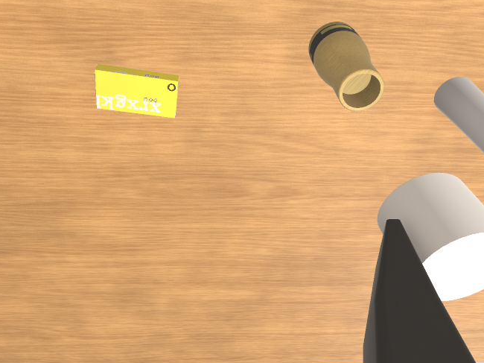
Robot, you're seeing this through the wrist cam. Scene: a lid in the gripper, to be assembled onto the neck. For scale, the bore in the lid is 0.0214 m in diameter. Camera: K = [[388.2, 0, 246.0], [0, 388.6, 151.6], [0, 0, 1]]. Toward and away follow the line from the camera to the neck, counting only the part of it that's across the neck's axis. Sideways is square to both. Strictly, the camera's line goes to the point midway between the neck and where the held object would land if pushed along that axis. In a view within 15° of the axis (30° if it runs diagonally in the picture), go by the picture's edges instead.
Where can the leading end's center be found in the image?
[420, 207]

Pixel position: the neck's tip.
[361, 91]

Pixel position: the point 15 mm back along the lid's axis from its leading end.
[452, 251]

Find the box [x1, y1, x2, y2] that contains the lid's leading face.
[377, 172, 465, 238]

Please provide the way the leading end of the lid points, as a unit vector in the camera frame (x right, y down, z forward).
[-0.14, -0.58, 0.80]

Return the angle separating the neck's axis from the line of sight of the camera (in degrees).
33 deg

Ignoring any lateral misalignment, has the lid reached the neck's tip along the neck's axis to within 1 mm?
no

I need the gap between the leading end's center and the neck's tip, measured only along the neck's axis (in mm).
73 mm

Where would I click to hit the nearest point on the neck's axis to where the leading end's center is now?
[439, 214]

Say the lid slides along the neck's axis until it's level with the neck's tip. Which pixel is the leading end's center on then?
[348, 85]

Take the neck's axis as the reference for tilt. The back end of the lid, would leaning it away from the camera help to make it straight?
No

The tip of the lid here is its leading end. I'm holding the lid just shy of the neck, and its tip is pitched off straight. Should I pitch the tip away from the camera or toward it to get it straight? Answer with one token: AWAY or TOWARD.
AWAY

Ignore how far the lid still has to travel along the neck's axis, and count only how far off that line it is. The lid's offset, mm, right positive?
-3 mm

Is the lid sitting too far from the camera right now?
No

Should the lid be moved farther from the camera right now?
Yes

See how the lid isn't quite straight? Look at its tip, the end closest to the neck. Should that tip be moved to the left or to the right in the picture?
Right

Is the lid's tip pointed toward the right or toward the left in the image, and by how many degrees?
Toward the left, 4°
